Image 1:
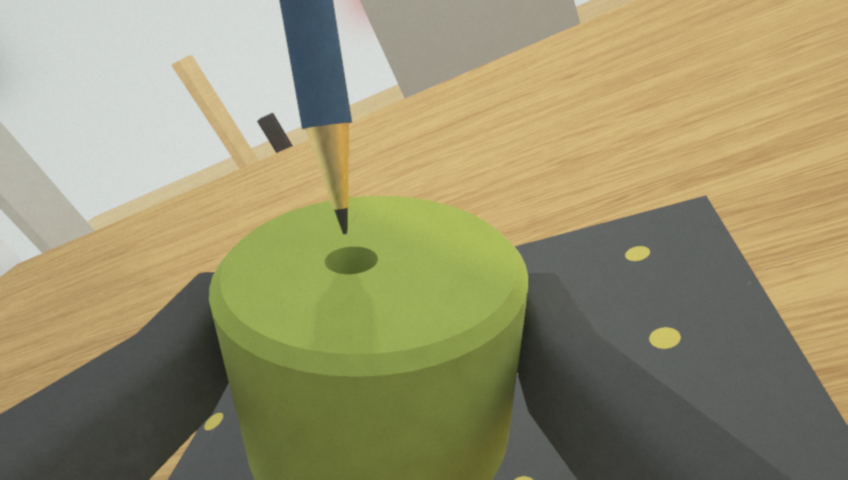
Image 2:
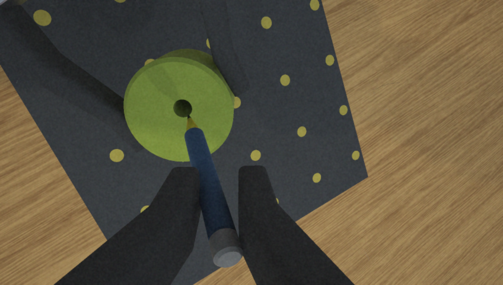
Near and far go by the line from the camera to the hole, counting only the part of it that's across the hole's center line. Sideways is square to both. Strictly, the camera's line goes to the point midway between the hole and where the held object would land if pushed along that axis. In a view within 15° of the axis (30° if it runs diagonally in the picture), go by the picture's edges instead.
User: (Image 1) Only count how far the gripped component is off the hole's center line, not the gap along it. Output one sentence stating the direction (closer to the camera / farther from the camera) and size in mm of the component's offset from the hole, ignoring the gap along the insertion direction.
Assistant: The component is 4.2 mm farther from the camera.
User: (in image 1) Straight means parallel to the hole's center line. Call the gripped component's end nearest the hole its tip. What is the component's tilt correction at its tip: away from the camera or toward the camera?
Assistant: The tip needs 19° away from the camera.
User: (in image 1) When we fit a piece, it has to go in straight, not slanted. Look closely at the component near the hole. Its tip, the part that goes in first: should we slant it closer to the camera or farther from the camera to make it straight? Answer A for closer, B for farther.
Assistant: B
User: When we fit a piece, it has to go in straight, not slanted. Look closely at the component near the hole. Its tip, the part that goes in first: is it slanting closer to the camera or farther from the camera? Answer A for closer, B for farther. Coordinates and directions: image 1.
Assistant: A
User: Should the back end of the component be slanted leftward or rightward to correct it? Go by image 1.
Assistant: It should be slanted rightward.
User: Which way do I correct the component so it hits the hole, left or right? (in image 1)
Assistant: right
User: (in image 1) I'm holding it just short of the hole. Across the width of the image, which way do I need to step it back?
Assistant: To the right.
